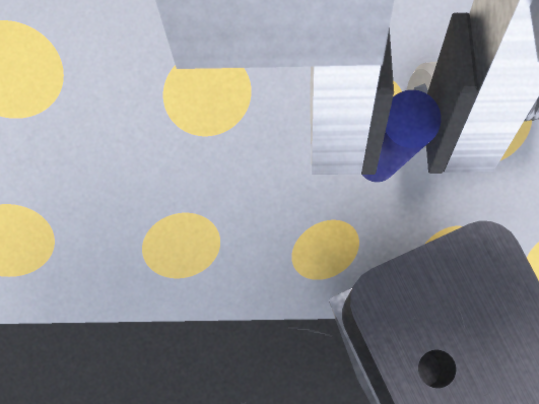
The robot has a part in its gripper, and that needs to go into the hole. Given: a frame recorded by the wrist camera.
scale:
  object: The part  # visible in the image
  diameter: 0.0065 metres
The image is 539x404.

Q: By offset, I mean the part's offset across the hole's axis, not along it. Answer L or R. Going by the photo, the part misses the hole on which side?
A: L

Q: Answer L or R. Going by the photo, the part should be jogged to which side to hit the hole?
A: R

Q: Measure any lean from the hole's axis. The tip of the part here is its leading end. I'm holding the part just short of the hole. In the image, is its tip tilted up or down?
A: Up

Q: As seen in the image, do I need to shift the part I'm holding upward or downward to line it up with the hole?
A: downward
